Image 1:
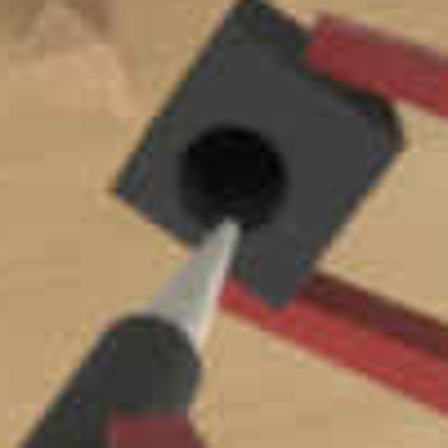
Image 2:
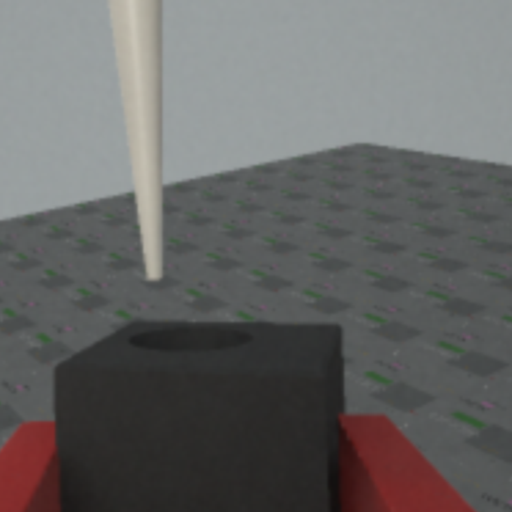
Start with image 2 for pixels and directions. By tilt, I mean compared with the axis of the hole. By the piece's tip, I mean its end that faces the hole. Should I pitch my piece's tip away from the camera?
Yes.
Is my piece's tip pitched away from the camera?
No.
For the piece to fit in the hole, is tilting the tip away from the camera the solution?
Yes
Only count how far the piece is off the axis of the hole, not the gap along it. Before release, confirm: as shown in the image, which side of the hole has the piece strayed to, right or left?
Left
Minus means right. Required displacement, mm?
-4.0 mm
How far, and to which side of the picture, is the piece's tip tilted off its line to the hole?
2° to the right
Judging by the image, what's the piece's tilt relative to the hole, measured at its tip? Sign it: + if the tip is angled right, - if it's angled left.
2°
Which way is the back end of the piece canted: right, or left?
It's canted left.
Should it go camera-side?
No.
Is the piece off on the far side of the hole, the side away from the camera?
No
